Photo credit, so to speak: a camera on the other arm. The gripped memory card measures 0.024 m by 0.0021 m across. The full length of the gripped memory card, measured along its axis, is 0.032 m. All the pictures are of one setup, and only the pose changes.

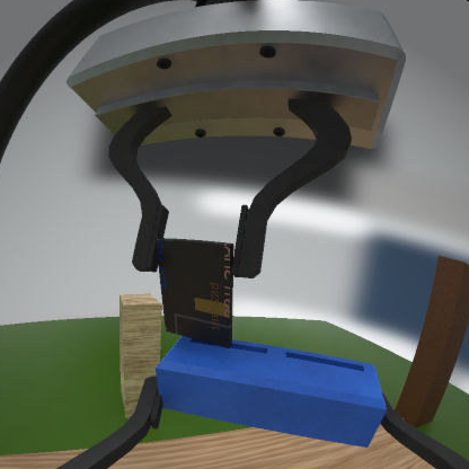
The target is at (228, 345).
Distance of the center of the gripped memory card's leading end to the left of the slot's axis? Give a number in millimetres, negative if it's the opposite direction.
9.9
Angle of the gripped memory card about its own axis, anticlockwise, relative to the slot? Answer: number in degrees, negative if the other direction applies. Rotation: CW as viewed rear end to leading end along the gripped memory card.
-12
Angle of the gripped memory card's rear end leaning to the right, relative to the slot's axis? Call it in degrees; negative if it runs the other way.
-1

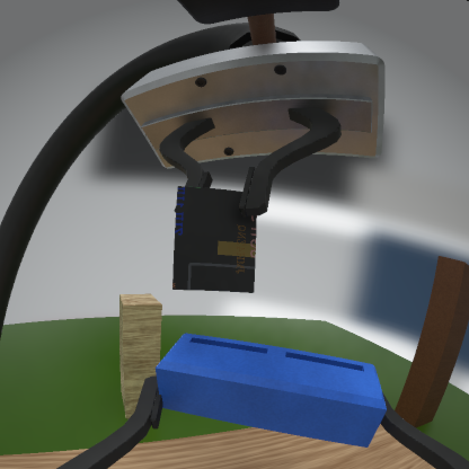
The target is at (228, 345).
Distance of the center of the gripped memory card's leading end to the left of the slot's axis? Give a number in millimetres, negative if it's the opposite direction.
4.6
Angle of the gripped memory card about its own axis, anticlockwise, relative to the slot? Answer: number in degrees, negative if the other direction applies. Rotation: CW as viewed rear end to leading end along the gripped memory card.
26
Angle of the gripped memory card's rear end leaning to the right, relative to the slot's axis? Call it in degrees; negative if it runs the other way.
2

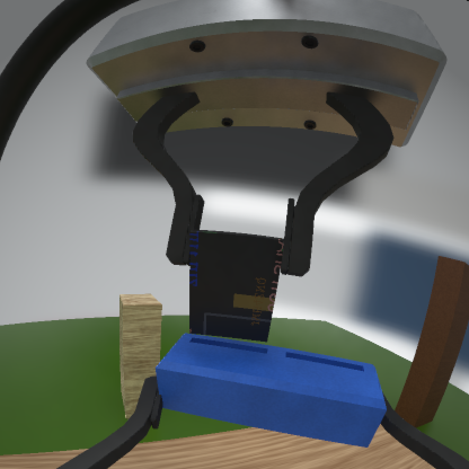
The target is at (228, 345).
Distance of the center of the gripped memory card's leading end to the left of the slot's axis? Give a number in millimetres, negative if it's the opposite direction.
0.0
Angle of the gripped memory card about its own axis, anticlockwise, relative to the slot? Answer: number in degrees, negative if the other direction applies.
10
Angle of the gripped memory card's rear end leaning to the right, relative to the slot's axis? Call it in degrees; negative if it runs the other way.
3

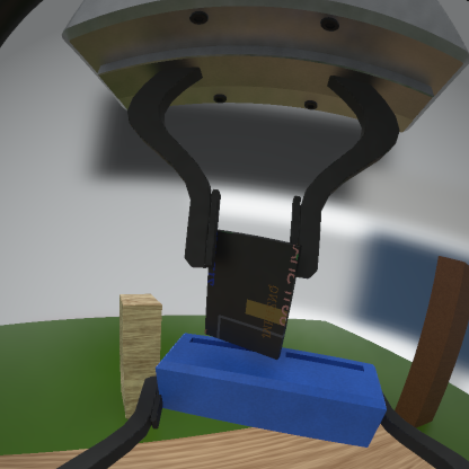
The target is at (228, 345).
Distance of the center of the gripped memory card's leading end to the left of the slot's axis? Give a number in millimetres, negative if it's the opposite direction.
-3.9
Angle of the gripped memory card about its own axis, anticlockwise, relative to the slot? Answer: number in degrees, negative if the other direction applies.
-14
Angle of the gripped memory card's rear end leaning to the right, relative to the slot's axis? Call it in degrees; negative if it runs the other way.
4

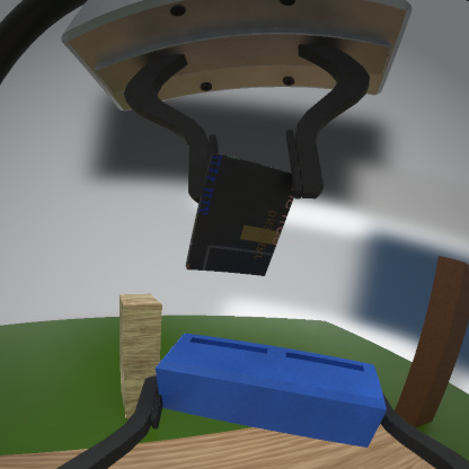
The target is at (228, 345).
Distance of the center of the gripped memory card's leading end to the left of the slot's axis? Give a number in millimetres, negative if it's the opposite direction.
0.9
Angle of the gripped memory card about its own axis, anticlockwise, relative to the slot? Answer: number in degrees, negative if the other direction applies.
34
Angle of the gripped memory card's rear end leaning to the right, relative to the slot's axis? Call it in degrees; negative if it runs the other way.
13

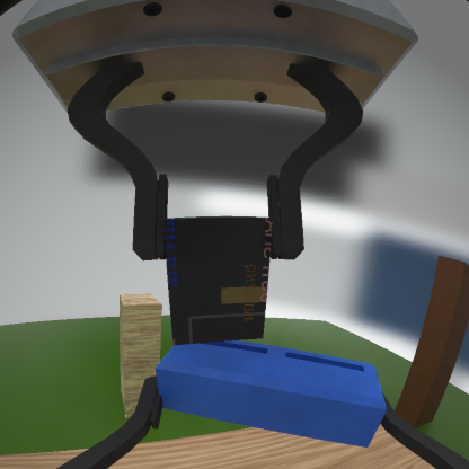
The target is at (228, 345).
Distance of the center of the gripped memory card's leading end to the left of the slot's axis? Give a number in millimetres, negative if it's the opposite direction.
2.8
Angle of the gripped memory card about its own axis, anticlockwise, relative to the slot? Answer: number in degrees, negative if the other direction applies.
25
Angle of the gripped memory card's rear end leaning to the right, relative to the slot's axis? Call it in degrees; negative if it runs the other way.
0

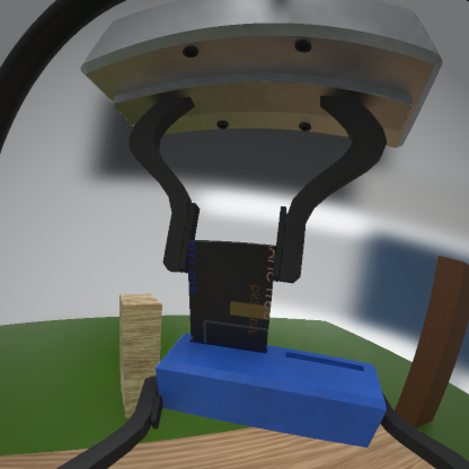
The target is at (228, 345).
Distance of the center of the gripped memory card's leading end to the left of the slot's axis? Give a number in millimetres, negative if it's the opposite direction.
0.0
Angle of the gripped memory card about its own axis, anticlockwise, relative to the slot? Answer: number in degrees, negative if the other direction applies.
0
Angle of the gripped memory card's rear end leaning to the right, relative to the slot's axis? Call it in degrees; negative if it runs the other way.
0

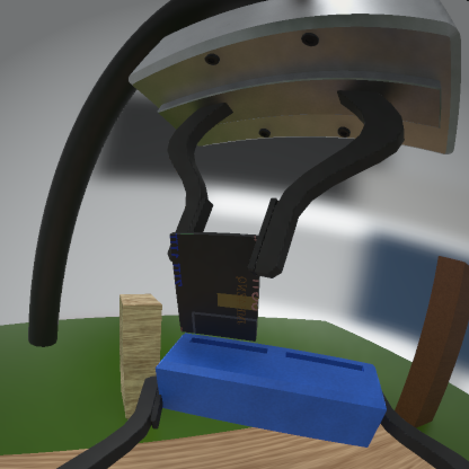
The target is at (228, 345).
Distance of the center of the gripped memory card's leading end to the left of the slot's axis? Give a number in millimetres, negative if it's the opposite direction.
3.3
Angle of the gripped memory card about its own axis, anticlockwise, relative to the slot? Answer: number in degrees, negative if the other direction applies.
1
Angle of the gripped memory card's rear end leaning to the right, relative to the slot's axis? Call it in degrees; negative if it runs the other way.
-2
